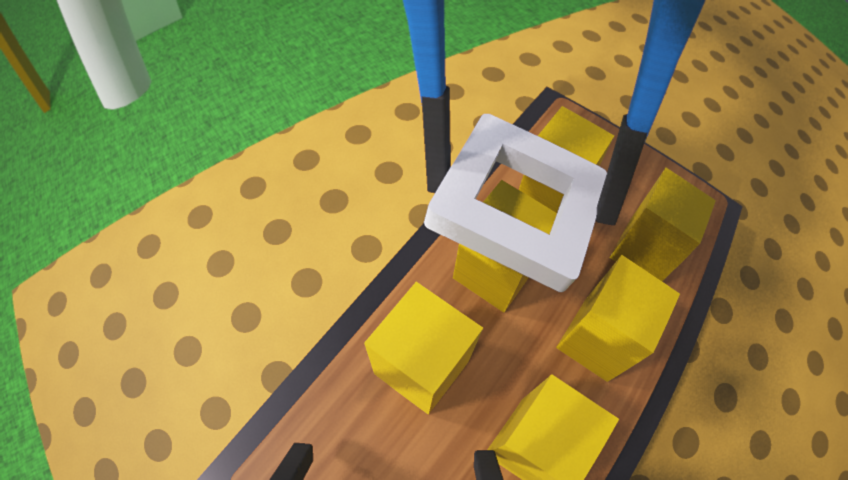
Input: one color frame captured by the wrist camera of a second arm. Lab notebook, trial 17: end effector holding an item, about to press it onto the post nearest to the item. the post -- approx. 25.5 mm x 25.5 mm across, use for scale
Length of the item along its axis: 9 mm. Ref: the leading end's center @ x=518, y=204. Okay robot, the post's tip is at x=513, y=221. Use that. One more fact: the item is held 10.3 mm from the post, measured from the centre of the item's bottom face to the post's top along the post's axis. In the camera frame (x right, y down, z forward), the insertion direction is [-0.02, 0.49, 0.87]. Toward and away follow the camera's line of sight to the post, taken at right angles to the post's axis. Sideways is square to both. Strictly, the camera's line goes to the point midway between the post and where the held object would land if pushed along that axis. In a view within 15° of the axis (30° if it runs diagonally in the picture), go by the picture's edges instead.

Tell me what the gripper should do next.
Swing the item's tail end 5.7° left and 3.7° closer to the camera, pivoting on its leading end. Roll it 11.4° clockwise, as seen from its tail end. Then slide it straight on.

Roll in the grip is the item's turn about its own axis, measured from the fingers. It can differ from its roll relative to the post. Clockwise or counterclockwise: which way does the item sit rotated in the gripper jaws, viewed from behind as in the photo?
Clockwise

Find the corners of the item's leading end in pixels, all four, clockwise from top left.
x=478, y=129, x=597, y=186, x=564, y=294, x=421, y=225

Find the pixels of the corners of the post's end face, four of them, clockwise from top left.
x=501, y=179, x=561, y=216, x=525, y=268, x=461, y=227

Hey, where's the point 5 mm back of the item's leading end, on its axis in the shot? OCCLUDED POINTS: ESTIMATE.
x=523, y=195

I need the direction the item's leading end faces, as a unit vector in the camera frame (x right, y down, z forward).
[-0.14, 0.51, 0.85]

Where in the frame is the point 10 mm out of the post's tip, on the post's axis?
x=519, y=205

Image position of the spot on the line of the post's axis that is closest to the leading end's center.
x=519, y=204

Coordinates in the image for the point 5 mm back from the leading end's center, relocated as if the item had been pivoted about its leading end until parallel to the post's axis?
x=521, y=195

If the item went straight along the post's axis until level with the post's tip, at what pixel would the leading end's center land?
x=512, y=220
